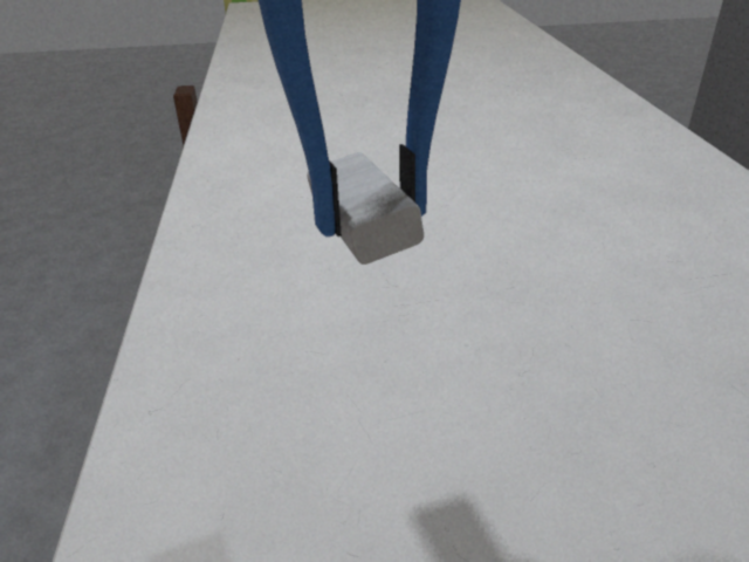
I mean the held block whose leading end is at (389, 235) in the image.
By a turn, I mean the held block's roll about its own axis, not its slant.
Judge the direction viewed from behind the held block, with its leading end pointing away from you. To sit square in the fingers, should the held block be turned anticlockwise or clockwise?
anticlockwise
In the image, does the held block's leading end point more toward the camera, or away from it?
toward
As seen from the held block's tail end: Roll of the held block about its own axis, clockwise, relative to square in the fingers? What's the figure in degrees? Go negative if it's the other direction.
10
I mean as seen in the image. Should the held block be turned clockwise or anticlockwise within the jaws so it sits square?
clockwise
